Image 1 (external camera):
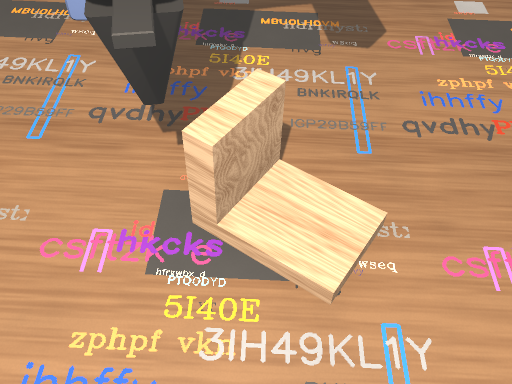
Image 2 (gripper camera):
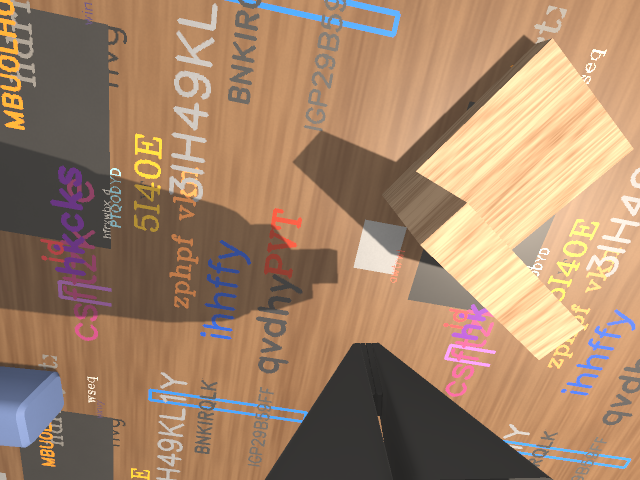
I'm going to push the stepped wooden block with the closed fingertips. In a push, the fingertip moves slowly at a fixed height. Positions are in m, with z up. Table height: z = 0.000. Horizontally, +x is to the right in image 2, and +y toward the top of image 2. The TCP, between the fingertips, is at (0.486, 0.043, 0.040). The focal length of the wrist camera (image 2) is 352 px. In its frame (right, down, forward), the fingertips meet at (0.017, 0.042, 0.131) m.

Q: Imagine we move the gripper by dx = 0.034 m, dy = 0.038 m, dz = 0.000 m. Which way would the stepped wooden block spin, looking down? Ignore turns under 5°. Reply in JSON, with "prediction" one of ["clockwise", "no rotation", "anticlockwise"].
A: {"prediction": "no rotation"}

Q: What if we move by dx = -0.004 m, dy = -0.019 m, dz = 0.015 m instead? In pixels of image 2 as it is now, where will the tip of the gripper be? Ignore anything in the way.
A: (357, 424)

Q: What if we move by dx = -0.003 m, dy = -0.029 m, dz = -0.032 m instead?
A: (348, 359)

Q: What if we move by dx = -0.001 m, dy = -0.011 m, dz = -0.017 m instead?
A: (357, 348)

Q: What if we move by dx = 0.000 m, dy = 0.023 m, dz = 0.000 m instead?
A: (368, 297)
